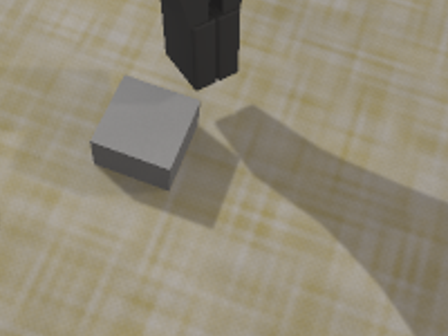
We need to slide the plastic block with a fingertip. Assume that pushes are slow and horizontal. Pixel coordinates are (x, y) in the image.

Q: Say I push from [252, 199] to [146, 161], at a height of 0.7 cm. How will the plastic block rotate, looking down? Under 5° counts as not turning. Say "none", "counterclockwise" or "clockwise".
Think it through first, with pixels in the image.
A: In the image, it goes mostly left.
The center of mass is at [146, 132].
The push's line passes below the center of mass.
Pushing left, below the center of mass, turns it clockwise.
Answer: clockwise
